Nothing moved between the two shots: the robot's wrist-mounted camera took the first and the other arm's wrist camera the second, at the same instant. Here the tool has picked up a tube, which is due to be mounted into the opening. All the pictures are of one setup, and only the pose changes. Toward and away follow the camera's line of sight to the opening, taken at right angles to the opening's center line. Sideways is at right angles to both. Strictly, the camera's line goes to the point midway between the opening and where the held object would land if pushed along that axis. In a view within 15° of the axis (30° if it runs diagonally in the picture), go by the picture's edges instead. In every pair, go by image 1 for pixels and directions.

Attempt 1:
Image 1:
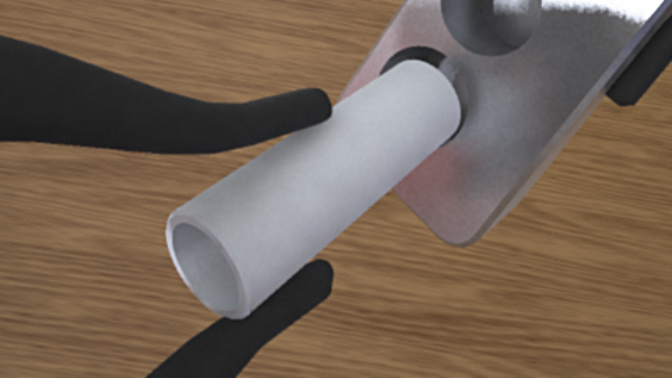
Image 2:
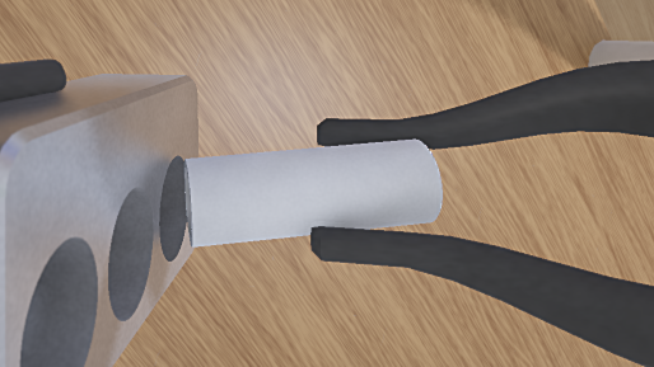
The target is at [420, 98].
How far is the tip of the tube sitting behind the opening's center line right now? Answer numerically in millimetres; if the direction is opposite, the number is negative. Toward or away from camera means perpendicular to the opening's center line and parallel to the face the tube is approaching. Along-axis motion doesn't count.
-2.3
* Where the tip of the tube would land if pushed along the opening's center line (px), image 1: [431, 98]
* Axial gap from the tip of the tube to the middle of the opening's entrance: 3.3 mm

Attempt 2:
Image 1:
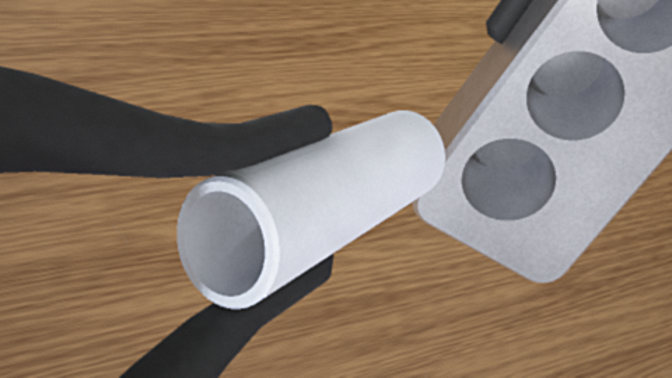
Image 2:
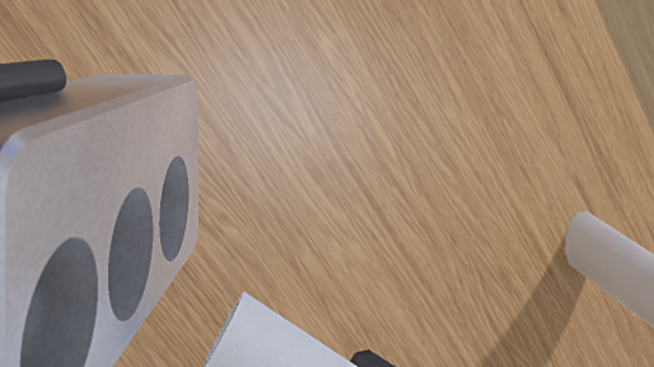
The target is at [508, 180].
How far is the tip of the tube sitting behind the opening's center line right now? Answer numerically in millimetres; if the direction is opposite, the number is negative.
-13.2
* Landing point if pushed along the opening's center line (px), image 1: [409, 129]
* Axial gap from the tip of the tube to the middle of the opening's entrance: 9.8 mm

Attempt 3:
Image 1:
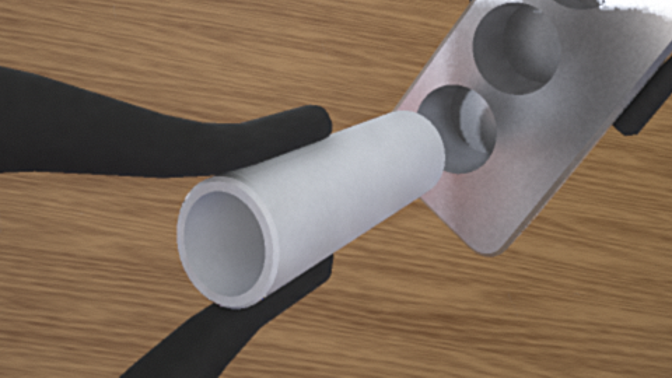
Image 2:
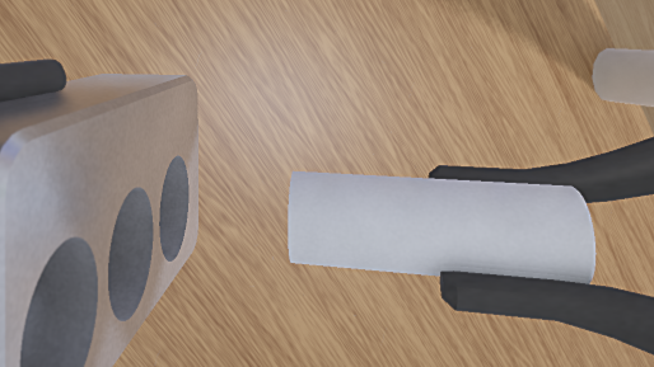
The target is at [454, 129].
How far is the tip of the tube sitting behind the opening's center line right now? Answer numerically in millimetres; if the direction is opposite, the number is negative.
0.0
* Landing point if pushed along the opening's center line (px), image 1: [454, 129]
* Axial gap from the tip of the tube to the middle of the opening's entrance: 24.6 mm

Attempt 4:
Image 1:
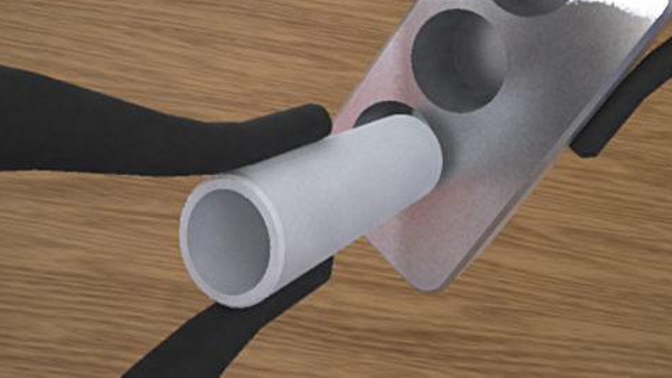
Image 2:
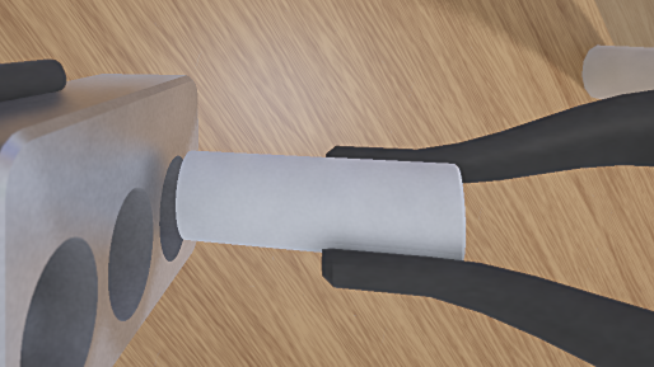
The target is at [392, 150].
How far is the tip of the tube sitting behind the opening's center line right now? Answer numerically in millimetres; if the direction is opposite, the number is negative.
-4.2
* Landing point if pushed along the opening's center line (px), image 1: [411, 153]
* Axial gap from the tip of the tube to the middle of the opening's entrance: 3.9 mm

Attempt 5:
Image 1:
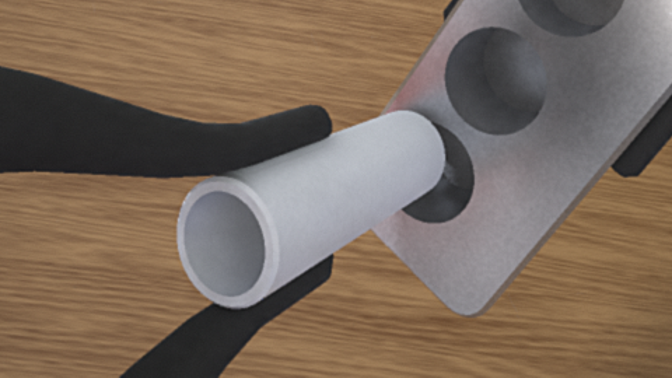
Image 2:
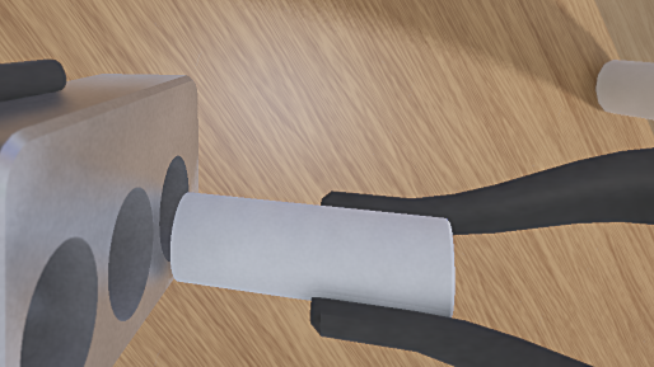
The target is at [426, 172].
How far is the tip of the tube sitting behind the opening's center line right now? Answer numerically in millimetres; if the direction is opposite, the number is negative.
0.5
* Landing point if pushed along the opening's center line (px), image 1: [411, 150]
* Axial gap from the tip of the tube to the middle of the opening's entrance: 2.4 mm
